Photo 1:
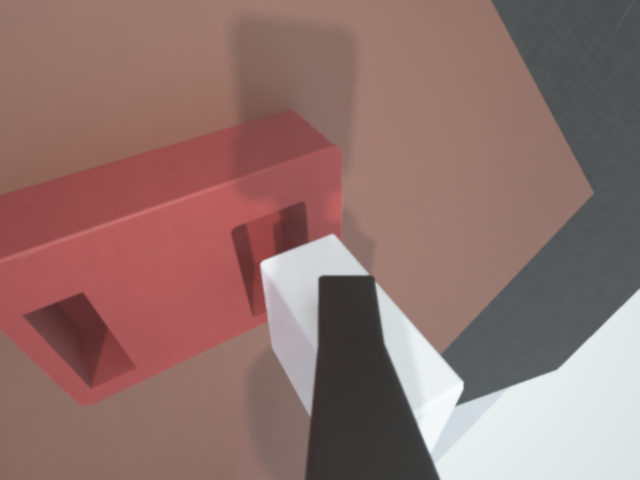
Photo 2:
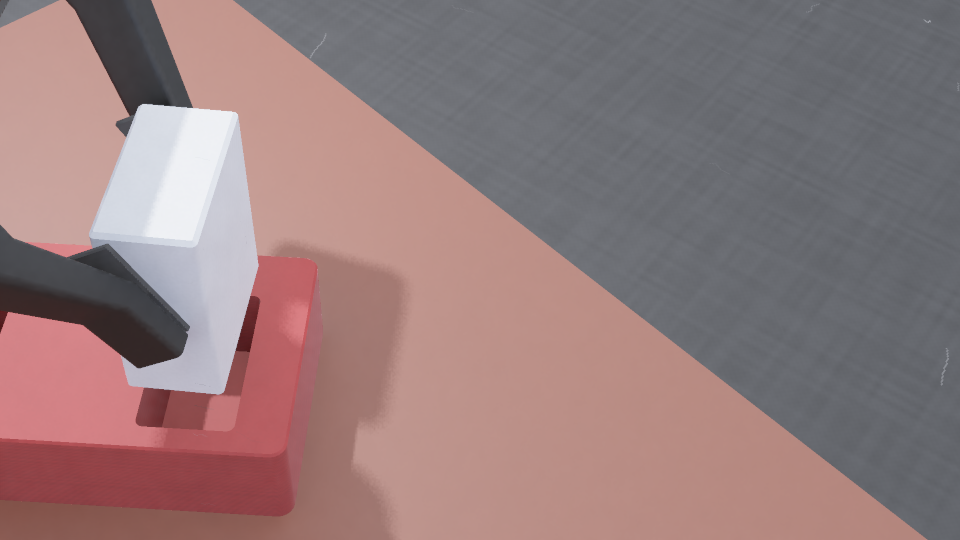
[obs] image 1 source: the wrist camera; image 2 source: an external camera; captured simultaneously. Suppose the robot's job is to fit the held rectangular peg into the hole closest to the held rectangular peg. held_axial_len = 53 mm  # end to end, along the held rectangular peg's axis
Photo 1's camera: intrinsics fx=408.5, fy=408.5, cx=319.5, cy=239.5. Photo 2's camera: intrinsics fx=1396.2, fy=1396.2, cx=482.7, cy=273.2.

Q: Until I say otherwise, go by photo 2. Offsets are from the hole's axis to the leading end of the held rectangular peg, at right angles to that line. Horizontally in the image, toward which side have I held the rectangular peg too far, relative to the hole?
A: The right.
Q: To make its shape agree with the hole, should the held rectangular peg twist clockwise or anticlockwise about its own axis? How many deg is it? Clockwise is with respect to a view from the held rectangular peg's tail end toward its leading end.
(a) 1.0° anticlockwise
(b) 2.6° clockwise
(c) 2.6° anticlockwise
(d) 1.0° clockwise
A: c
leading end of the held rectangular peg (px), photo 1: (299, 293)
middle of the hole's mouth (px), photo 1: (276, 264)
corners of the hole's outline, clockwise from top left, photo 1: (229, 229), (305, 200), (312, 290), (252, 318)
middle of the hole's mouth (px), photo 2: (200, 358)
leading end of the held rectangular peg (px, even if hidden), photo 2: (196, 324)
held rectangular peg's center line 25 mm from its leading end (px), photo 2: (182, 255)
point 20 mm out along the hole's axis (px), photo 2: (190, 307)
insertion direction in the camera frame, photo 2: [-0.03, 0.66, 0.75]
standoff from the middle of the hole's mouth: 14.4 mm
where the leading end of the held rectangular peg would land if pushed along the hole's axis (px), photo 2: (203, 360)
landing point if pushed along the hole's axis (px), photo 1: (279, 264)
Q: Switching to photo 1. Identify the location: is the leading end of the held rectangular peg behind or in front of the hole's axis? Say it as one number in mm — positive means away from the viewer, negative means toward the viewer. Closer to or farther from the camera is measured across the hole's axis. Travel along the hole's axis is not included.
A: +0.8
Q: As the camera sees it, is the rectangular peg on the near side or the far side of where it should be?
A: the far side
